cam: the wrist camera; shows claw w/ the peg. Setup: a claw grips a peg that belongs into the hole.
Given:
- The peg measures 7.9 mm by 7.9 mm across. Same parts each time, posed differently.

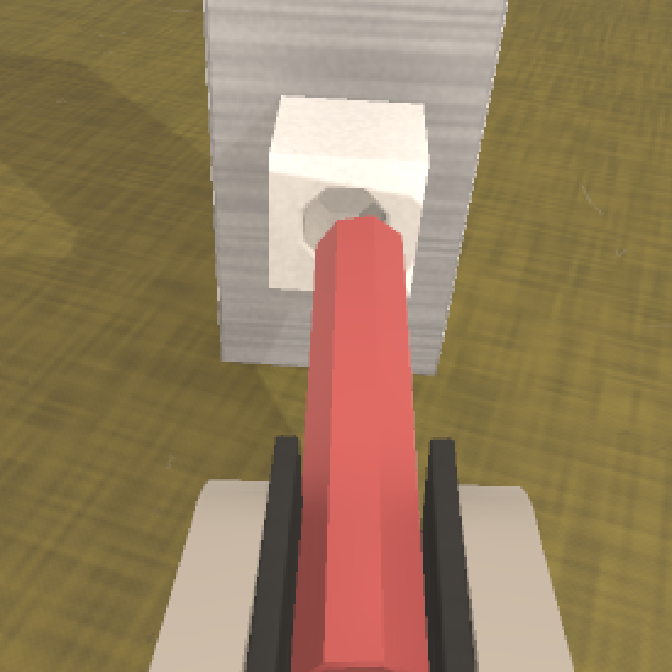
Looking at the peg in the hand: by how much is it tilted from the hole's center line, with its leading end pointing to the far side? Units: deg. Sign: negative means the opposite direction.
-4
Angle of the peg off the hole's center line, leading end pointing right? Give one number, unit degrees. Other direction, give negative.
-1
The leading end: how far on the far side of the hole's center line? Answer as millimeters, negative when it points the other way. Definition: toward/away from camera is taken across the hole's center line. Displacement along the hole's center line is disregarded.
-1
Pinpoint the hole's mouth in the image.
(343, 229)
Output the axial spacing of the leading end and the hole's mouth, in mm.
7

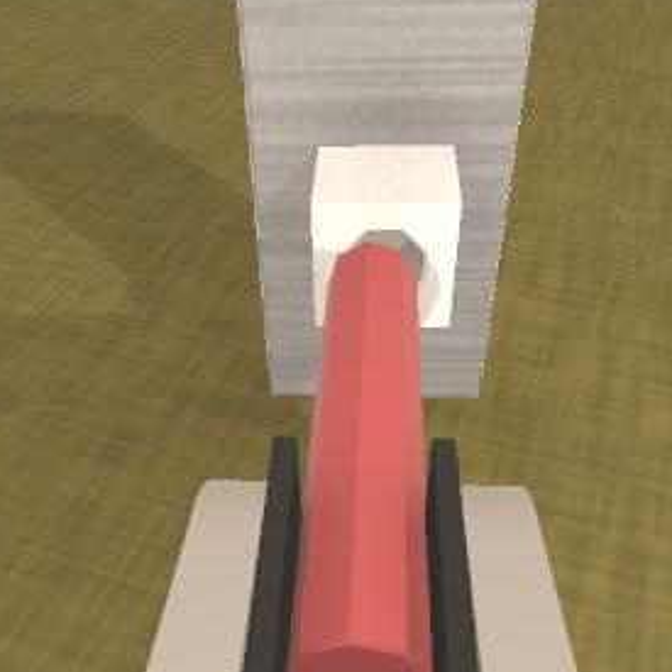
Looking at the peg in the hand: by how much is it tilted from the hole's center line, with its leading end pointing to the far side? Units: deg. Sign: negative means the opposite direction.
1
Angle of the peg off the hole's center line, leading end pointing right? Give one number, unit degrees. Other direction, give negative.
0
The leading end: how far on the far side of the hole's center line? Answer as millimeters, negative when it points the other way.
-4
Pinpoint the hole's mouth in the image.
(383, 268)
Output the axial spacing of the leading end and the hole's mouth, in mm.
9

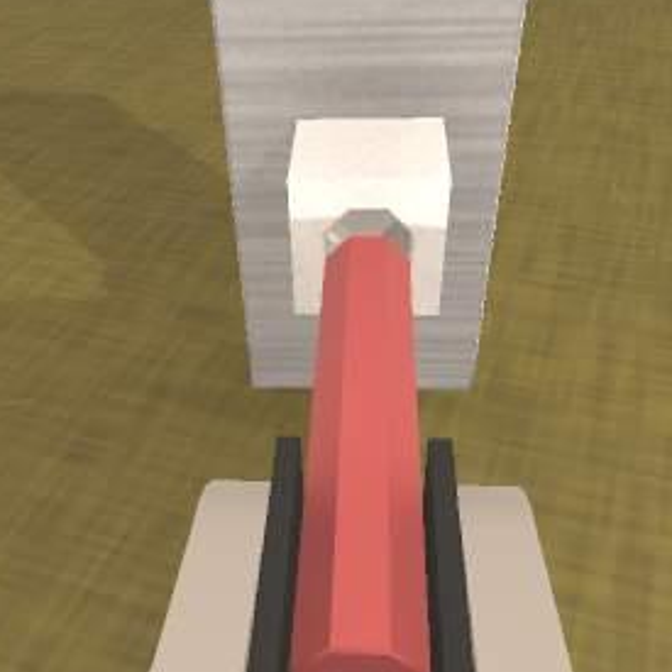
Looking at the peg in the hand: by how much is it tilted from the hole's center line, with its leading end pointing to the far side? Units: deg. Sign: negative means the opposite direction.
0
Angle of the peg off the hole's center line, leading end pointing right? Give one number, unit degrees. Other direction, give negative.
0
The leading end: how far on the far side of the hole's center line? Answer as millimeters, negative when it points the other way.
0
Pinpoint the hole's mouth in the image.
(367, 251)
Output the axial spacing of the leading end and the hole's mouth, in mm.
4
